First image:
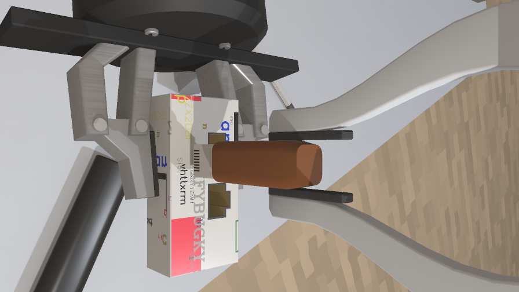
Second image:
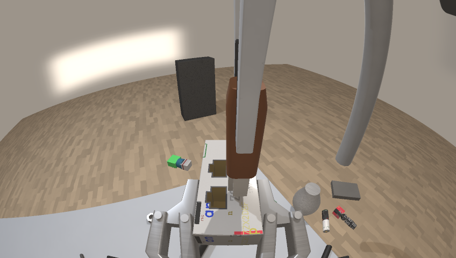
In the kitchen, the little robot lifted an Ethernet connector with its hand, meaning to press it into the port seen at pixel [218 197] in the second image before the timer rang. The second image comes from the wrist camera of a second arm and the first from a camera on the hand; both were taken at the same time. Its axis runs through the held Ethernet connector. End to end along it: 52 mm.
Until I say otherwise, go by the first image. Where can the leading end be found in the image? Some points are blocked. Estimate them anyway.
[201, 160]
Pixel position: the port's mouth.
[217, 150]
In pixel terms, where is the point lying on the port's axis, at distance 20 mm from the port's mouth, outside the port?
[250, 150]
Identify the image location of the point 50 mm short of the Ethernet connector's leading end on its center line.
[303, 164]
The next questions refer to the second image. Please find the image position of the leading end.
[239, 186]
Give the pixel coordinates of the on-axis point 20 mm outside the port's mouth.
[216, 172]
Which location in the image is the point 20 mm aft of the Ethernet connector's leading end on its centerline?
[241, 159]
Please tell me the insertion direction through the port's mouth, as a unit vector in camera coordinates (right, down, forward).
[0.00, 0.81, 0.59]
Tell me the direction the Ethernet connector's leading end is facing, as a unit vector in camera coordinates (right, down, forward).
[0.00, 0.80, 0.59]
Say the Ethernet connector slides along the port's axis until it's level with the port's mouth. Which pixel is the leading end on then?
[238, 191]
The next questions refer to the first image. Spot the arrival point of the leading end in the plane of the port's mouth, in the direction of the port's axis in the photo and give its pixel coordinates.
[194, 160]
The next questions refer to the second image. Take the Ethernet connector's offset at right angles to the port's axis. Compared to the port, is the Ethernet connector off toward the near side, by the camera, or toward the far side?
Toward the far side, 4 mm.
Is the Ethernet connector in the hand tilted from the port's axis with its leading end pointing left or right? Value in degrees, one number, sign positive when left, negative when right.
0
